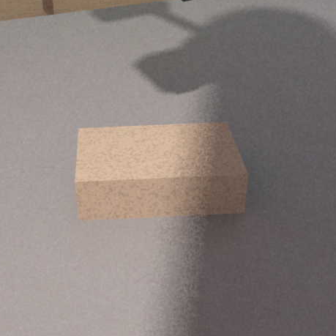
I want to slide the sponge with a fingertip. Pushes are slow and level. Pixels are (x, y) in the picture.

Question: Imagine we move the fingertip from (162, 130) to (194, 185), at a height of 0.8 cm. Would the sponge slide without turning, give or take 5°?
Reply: No
